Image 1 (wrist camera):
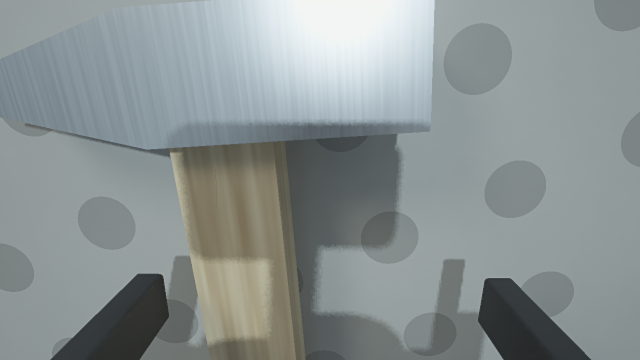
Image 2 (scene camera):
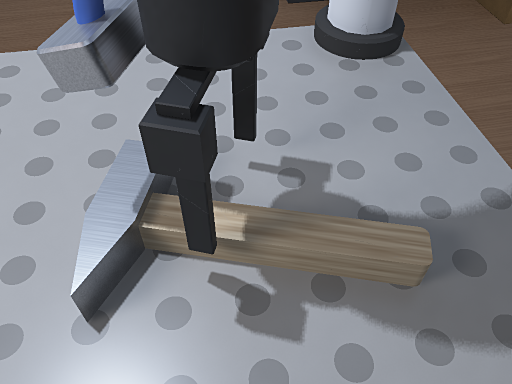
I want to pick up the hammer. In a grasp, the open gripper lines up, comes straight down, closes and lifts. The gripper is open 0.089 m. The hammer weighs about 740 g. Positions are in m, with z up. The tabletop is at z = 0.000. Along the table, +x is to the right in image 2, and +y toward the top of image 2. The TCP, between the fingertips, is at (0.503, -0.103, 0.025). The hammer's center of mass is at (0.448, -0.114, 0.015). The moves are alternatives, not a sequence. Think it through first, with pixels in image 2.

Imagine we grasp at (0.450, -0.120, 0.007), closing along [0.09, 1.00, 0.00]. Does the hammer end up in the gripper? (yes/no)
Open fingertips: (124, 288) and (161, 177)
Their height above the table: 0.007 m
Way in: a finger hits the hammer at (148, 151).
Answer: no

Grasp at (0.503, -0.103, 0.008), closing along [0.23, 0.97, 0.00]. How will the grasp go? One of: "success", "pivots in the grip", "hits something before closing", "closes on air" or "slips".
Open fingertips: (207, 259) and (244, 159)
Their height above the table: 0.008 m
Way in: clear.
The fingers overlap it by 0.014 m from their tips.
Width at the pads: 0.033 m
Once gripped, the pads press on it about 20° from head-on.
Weight: about 740 g
Center of mass: (140, 211), 0.051 m horizontally from the middle of where it's gripped
That's more twist than the pads can resist.
Answer: pivots in the grip

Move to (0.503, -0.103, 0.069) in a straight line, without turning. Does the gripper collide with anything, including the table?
Path of the gripper's tip: (226, 187) to (223, 134)
Height above the table: 0.025 m to 0.069 m
Nothing is in the way.
Answer: No
